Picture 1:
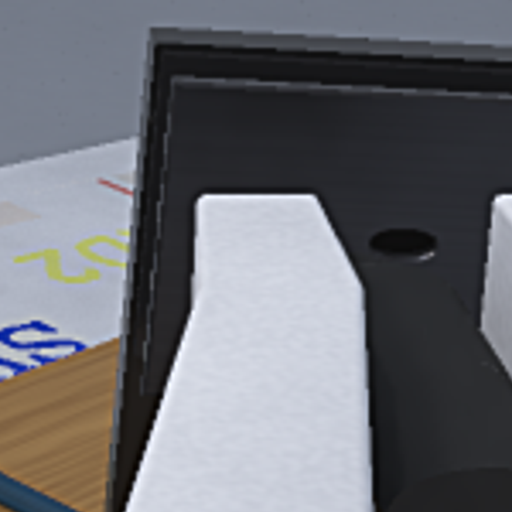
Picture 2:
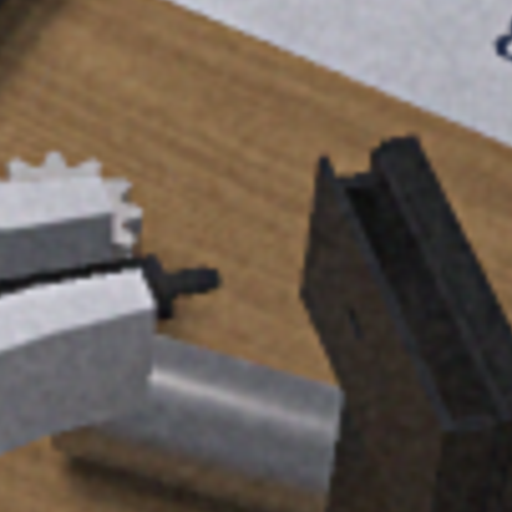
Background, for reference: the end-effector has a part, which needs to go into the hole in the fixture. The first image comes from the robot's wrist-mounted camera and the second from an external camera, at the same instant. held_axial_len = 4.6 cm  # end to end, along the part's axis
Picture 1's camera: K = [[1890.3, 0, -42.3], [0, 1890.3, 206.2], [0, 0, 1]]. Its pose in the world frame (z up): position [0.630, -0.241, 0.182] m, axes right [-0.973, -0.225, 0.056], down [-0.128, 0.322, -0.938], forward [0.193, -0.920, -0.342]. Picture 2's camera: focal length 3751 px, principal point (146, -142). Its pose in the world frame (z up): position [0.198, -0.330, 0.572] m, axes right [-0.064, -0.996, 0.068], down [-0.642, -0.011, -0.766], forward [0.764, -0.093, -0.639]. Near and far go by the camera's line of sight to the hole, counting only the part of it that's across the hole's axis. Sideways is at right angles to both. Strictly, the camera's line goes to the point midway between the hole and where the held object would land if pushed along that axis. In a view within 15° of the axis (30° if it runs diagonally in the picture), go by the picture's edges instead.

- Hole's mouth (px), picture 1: (404, 244)
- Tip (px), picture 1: (353, 259)
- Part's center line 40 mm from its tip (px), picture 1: (468, 474)
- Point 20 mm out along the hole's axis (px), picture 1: (453, 325)
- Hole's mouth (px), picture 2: (355, 325)
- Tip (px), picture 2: (219, 276)
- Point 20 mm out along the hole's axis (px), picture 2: (241, 345)
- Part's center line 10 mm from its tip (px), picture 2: (161, 286)
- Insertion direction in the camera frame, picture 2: [0.96, -0.13, 0.26]
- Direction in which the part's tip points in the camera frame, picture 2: [0.96, -0.13, 0.26]
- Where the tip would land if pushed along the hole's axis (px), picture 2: (339, 256)
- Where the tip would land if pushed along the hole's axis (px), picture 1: (311, 180)
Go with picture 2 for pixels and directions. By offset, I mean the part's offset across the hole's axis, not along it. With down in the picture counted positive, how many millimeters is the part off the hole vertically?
-11.7 mm
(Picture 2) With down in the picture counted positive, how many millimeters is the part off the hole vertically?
-11.7 mm
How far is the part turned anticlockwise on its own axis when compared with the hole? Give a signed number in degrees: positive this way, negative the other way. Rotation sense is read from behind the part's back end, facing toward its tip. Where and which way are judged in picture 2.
1
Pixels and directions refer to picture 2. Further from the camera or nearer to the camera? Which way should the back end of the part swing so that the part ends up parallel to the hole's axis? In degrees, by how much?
0°
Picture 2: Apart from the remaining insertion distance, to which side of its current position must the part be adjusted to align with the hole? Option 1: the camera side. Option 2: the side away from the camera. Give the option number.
1
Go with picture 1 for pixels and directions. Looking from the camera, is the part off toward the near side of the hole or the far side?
Near side
